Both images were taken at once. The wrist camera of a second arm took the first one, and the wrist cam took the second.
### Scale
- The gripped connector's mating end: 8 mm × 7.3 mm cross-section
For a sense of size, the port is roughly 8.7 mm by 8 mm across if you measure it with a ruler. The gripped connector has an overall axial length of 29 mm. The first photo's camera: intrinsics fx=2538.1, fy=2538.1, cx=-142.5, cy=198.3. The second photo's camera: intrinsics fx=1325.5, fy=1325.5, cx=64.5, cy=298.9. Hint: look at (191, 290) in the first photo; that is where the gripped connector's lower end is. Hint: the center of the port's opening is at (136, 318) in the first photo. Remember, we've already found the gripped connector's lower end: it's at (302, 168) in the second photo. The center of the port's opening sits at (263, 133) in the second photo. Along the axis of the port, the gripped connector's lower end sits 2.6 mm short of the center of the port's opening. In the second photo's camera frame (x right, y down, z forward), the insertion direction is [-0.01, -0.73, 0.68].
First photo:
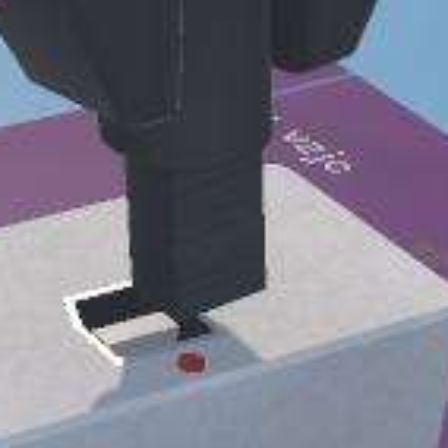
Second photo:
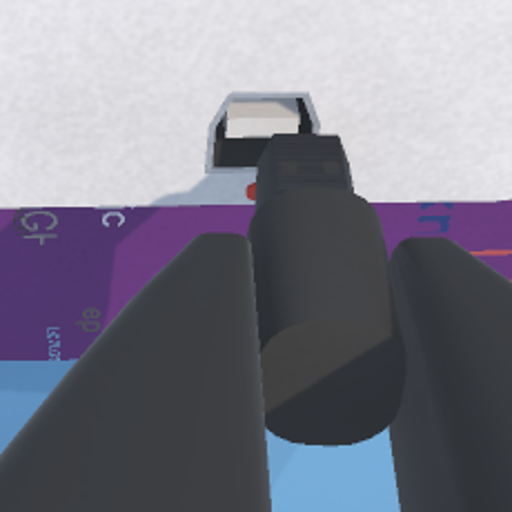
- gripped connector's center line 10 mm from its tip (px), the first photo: (186, 166)
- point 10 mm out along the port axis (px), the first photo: (152, 201)
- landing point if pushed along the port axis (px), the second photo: (298, 148)
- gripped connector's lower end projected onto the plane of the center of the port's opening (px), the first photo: (187, 321)

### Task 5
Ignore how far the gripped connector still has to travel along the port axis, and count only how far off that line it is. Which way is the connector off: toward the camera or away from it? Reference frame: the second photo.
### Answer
Away from the camera, 2.6 mm.

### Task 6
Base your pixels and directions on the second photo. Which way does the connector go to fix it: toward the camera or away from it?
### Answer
Toward the camera, 2.6 mm.

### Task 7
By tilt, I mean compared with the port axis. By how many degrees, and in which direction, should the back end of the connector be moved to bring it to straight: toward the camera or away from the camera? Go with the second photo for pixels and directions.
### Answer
10.0°, away from the camera

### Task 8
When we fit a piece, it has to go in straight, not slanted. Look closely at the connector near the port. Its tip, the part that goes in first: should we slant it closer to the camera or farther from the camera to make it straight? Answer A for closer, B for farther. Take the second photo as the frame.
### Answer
A

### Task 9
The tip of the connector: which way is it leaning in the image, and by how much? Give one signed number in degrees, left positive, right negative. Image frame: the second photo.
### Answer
-2.2°

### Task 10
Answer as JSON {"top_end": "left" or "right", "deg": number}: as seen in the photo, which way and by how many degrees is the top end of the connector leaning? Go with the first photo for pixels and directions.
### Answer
{"top_end": "left", "deg": 9.4}

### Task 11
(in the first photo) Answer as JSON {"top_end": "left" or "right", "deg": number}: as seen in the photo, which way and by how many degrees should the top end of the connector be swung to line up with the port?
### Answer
{"top_end": "right", "deg": 9.4}
